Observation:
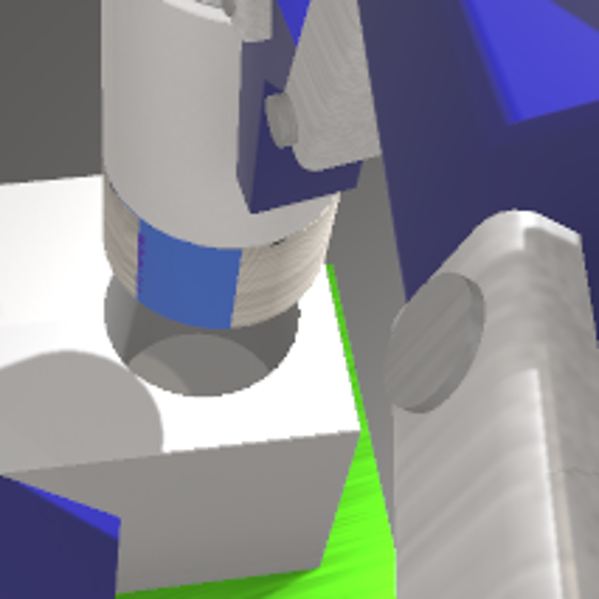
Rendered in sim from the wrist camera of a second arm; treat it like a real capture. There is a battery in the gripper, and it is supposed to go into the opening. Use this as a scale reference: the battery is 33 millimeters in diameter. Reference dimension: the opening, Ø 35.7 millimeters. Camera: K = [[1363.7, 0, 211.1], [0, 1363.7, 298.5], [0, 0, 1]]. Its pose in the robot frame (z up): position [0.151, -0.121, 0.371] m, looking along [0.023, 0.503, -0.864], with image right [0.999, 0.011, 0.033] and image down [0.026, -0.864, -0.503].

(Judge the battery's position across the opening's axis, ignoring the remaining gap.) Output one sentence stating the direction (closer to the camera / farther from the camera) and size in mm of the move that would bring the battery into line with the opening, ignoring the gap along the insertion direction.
Move it 13.3 mm farther from the camera.
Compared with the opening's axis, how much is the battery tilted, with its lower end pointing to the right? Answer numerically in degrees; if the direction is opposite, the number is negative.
-2
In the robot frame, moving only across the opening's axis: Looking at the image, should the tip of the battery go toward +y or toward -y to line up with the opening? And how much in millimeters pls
13.3 mm +y
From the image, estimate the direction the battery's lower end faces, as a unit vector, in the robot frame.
[-0.03, -0.04, -1.00]
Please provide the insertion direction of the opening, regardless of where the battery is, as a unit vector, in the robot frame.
[0.00, 0.00, -1.00]
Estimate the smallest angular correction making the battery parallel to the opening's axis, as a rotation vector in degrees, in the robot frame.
[2, -2, 0]
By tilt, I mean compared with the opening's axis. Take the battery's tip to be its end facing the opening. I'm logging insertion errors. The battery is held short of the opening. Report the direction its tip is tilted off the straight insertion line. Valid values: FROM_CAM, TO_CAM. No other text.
TO_CAM
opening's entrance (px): (202, 308)
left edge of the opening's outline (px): (103, 303)
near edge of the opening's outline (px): (196, 397)
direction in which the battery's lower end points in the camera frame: [-0.06, 0.54, 0.84]
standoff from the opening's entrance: 45.5 mm
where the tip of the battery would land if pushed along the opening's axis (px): (205, 374)
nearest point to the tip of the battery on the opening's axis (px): (210, 160)
